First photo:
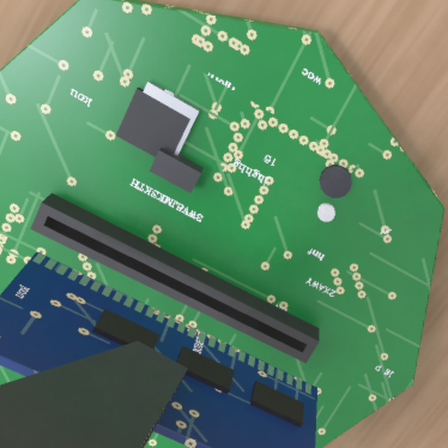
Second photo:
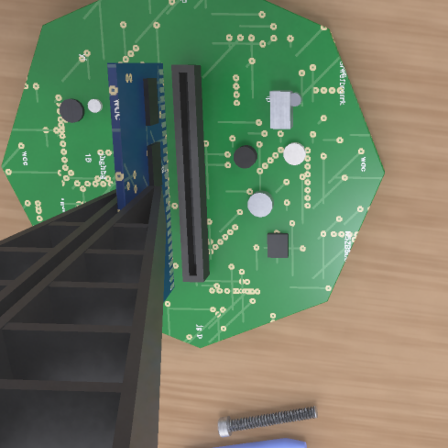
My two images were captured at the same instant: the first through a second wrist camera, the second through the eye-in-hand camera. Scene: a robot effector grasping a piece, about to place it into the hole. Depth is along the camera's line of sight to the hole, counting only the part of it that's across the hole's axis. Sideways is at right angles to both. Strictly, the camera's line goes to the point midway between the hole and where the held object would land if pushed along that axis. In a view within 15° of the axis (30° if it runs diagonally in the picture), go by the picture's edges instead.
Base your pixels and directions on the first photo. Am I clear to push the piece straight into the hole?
Not yet. Tilt the piece's rear end 3 degrees nearer to the camera, pivoting on its leading end. Move the piece 2.6 mm to the left. Then slide it straight in.
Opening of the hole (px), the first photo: (182, 288)
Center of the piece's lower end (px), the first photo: (184, 326)
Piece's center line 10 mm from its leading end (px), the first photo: (175, 351)
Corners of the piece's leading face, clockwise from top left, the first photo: (41, 253), (314, 385), (310, 391), (38, 260)
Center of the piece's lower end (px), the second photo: (165, 179)
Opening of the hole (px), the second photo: (188, 178)
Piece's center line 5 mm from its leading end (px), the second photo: (160, 183)
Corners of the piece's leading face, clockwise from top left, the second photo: (156, 66), (163, 66), (174, 284), (168, 284)
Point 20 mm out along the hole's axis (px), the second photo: (165, 192)
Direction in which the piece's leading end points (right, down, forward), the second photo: [-0.03, -0.24, 0.97]
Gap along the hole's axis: 17.5 mm
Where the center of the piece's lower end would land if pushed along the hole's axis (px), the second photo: (185, 168)
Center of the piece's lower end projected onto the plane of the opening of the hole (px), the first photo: (195, 291)
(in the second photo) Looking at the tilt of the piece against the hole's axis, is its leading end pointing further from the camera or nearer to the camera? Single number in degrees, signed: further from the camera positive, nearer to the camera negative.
3
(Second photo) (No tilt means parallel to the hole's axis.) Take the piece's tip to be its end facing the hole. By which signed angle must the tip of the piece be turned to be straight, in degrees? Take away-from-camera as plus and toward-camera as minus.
-3°
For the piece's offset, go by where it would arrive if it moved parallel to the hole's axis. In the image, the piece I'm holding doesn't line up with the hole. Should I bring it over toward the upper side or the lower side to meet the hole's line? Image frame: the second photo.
lower
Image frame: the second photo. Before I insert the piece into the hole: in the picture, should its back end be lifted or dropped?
Lifted
